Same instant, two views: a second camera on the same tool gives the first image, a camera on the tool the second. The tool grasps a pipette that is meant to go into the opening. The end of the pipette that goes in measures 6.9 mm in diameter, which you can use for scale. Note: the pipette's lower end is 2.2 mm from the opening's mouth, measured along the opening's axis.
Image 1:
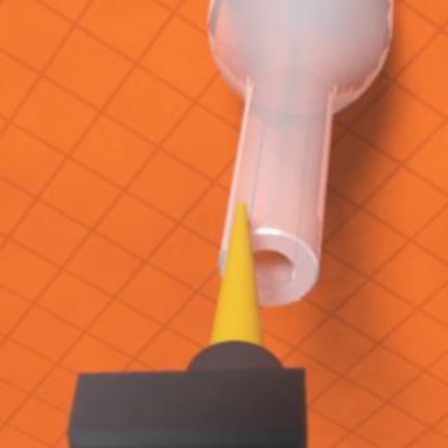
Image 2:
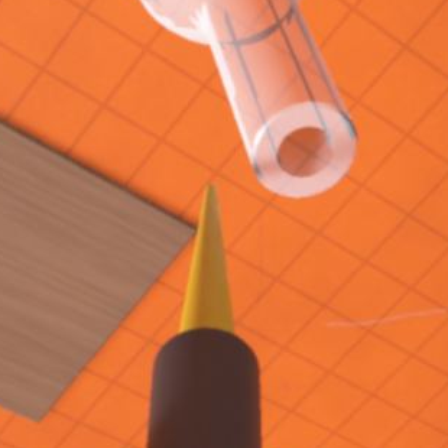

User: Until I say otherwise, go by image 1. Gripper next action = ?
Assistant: Tilt the pipette's rear end 3.5° to the left and 10.8° away from the viewer, pivoting on its leading end. Move the pipette 5 mm to the right and 12 mm away from the viewer. Then guide it straight in.
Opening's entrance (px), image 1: (268, 270)
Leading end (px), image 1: (241, 206)
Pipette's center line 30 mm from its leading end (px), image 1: (237, 331)
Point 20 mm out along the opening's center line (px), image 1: (255, 372)
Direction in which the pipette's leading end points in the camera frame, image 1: [0.03, -0.61, 0.79]
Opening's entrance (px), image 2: (305, 152)
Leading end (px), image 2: (211, 189)
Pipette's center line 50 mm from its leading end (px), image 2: (204, 429)
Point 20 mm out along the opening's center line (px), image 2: (342, 241)
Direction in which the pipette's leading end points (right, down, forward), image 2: [0.03, -0.61, 0.79]
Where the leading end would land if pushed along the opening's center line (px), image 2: (208, 179)
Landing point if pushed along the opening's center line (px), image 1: (243, 196)
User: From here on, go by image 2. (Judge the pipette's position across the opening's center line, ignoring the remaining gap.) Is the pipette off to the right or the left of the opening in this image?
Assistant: The left
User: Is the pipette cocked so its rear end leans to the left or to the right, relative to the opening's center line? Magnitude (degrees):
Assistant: Left, 7.9°
